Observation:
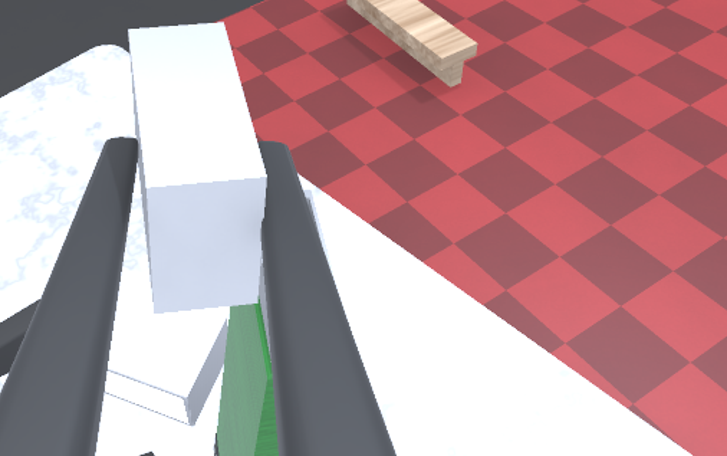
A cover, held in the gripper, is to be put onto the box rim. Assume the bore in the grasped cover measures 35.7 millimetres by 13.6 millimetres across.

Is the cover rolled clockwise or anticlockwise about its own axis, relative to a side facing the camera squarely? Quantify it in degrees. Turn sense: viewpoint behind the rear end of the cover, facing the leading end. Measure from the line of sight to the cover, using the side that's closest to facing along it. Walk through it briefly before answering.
Across its leading end, its midline runs from (144, 225) to (237, 216)
Square to the camera, that would run from (144, 221) to (238, 220)
So it's rolled about 7° anticlockwise
So: 7° anticlockwise
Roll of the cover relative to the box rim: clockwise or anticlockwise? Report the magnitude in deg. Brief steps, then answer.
Across its leading end, its midline runs from (144, 225) to (237, 216)
Matched to the box rim, that would run from (144, 223) to (237, 217)
So it's rolled about 2° anticlockwise
So: 2° anticlockwise
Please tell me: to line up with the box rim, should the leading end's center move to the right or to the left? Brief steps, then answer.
Leading end at (191, 220), box rim at (295, 259)
Gap along the axis ≈ 7.7 mm
Pushed straight on, it lands at (189, 249)
Its miss has a component of 106.7 px to the left
Scale that way ≈ 5.54 px/mm
Offset = 106.7 / 5.54 = 19.3 mm
So: right
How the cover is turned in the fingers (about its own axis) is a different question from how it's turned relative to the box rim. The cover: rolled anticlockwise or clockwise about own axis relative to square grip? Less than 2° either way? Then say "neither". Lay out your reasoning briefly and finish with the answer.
Across its leading end, its midline runs from (144, 225) to (237, 216)
Square in the fingers, that would run from (144, 219) to (238, 221)
So it's rolled about 8° anticlockwise
So: anticlockwise
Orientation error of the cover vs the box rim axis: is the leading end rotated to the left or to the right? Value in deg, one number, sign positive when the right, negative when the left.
2
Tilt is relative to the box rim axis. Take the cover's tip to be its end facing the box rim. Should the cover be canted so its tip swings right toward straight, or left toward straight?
Left
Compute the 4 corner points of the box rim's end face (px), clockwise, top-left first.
(248, 192), (310, 189), (351, 338), (277, 342)
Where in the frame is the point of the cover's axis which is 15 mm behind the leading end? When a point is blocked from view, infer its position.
(190, 157)
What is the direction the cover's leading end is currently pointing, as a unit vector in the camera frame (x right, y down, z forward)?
[0.01, 0.76, 0.65]
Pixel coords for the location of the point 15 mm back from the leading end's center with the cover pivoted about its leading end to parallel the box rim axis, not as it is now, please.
(194, 158)
